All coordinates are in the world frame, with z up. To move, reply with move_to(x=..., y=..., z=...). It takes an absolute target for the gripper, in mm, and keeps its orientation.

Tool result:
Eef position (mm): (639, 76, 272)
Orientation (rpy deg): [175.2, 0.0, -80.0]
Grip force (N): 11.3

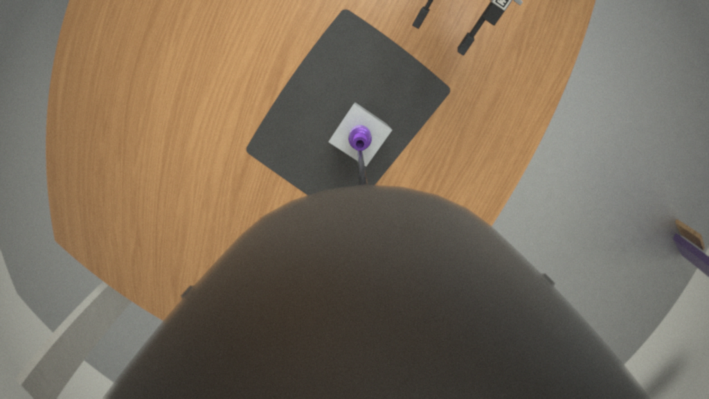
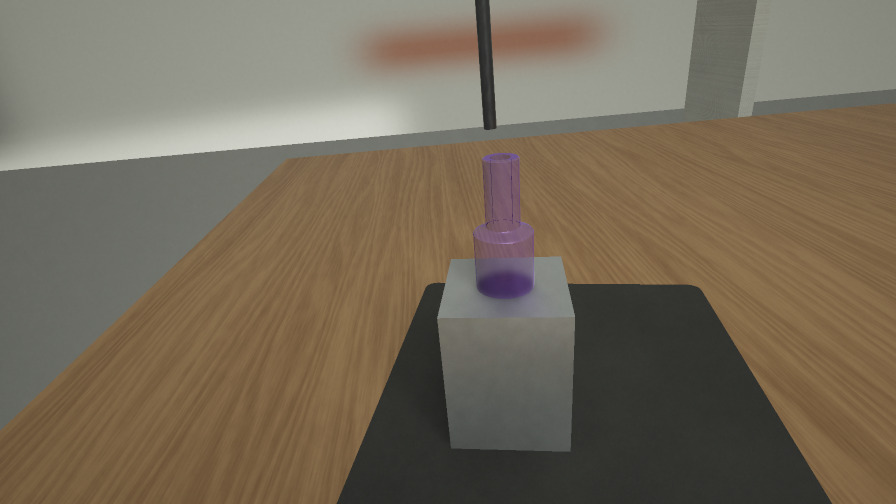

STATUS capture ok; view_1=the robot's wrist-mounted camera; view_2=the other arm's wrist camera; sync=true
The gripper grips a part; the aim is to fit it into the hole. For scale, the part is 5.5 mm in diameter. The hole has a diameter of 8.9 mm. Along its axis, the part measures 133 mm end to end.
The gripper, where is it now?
(639, 76, 272)
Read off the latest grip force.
11.3 N
